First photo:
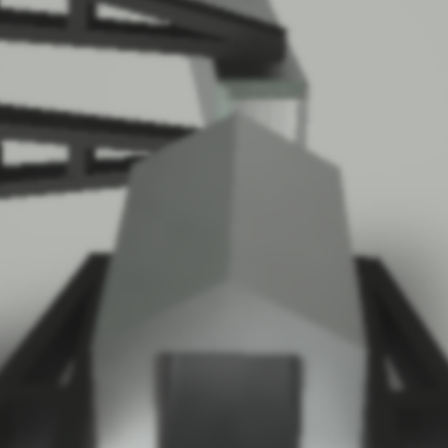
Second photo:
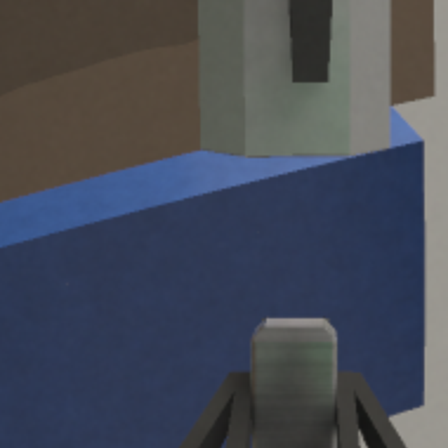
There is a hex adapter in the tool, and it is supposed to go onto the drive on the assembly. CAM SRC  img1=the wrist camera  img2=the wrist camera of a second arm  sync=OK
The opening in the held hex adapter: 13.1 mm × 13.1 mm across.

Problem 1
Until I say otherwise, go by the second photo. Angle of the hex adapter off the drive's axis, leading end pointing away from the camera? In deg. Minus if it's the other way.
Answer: 8
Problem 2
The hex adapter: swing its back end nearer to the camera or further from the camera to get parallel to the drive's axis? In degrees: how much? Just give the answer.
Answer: Further, 8°
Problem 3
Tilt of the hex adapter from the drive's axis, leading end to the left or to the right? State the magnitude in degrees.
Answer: 0°
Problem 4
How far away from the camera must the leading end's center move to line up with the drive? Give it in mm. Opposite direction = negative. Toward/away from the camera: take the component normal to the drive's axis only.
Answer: 7
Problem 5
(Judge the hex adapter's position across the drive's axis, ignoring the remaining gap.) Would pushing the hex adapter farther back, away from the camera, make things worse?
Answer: No
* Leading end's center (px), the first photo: (236, 219)
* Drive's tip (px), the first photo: (263, 130)
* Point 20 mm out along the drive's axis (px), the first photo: (285, 194)
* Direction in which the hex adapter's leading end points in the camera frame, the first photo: [-0.01, -0.38, 0.93]
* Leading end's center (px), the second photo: (295, 149)
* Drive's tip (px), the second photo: (294, 322)
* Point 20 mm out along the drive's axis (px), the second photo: (294, 190)
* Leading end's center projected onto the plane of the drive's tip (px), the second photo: (295, 328)
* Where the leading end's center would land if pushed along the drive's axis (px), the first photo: (213, 132)
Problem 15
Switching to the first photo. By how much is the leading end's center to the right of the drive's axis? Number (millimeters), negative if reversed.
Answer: -6
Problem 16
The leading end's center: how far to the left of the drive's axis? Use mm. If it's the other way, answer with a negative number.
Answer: 6
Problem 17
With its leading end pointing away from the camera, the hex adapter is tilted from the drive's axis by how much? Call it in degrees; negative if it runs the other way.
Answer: 3
